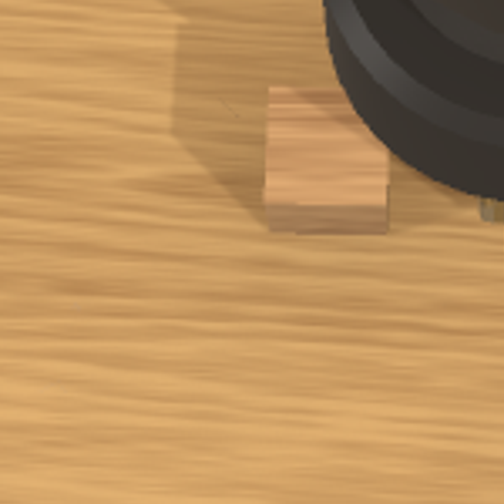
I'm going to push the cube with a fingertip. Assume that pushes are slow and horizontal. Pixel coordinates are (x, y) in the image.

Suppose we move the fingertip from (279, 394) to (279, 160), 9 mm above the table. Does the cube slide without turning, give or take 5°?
No.
